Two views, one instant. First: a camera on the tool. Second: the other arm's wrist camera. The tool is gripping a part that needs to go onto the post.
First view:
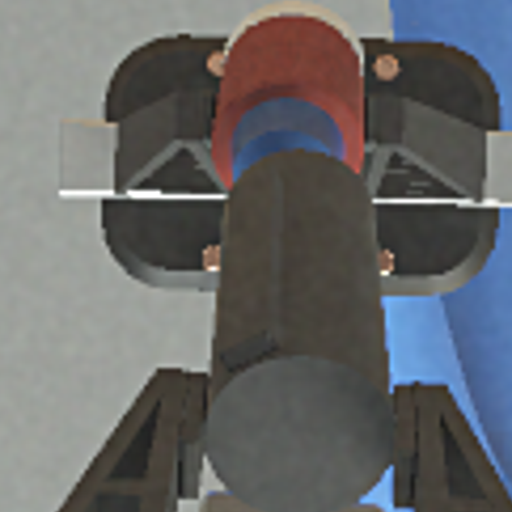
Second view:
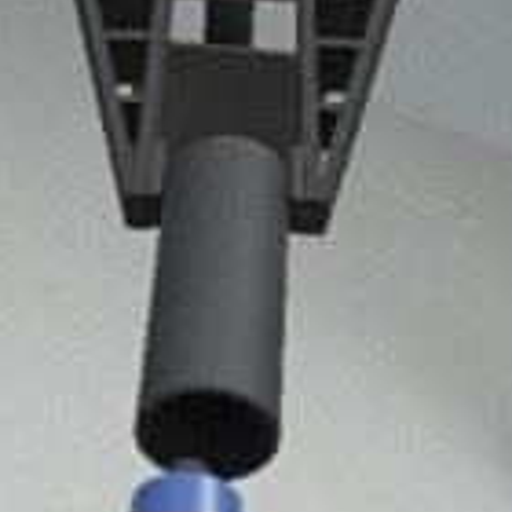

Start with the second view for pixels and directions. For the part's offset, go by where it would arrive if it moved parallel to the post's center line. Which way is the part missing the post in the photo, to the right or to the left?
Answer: It's missing it to the right.
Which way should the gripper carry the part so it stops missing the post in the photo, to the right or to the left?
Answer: It should carry it to the left.
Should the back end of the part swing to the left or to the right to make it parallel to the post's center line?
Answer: Left
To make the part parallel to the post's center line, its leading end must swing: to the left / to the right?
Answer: Right
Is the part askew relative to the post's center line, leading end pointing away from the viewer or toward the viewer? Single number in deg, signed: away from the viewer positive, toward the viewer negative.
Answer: -3.6
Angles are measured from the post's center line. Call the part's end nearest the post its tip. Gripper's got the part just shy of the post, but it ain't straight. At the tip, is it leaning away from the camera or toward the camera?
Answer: Toward
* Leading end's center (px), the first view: [299, 217]
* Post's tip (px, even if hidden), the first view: [283, 197]
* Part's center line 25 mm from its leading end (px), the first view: [299, 309]
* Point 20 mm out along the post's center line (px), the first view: [277, 275]
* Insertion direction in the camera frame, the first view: [0.00, -0.61, 0.79]
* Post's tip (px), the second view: [188, 469]
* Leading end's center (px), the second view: [206, 437]
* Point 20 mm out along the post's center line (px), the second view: [195, 351]
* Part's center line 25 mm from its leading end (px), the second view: [217, 305]
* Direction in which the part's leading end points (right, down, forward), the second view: [-0.06, 0.83, -0.56]
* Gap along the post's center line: 5.1 mm
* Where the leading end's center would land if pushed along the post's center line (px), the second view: [205, 469]
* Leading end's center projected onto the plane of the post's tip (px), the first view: [300, 198]
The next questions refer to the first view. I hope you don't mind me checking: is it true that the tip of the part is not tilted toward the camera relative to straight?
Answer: Yes
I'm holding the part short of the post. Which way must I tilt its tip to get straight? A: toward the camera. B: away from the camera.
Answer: A
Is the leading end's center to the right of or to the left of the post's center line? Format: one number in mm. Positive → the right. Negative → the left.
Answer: 2.1
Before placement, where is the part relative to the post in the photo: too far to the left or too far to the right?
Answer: It's too far to the right.
